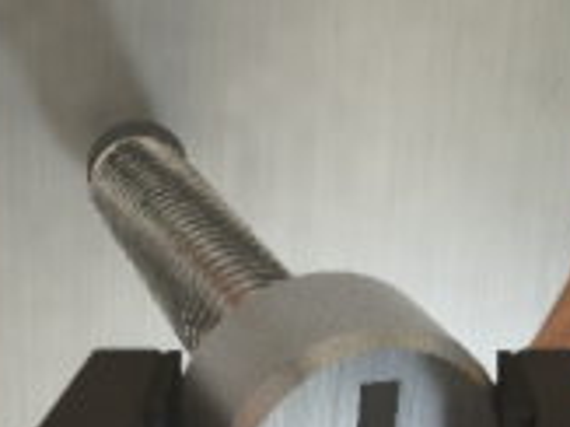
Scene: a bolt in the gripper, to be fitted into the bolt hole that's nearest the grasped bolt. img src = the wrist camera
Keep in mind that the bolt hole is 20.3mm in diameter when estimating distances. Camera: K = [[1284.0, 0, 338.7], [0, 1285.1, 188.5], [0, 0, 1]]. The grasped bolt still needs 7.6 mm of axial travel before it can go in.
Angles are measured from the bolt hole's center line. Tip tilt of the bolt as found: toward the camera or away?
As found, the tip is tilted 6° toward the camera.
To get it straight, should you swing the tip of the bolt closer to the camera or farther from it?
farther
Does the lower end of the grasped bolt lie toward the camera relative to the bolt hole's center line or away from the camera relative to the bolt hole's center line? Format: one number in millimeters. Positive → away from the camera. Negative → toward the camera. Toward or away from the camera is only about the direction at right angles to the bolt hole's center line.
+0.3
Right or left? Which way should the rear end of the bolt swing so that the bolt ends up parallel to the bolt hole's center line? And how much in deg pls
Left, 6 degrees
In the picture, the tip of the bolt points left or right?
left
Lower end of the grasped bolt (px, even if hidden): x=138, y=182
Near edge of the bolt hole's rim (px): x=118, y=123
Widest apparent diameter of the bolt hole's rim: 102 px
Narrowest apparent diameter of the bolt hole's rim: 97 px
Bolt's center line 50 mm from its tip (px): x=211, y=276
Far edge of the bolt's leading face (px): x=154, y=221
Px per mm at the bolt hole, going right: 5.0
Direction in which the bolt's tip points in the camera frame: [-0.37, -0.31, 0.88]
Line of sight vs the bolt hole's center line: 15 degrees
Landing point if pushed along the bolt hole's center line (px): x=134, y=172
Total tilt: 8 degrees
